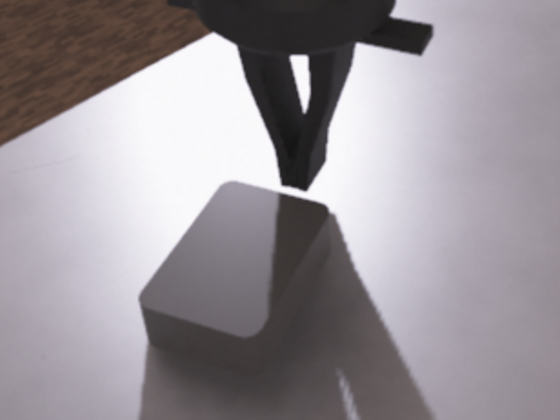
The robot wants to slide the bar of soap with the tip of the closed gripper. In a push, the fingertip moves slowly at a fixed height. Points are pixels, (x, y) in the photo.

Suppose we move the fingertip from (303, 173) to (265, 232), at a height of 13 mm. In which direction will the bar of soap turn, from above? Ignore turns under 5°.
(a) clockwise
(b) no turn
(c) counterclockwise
b
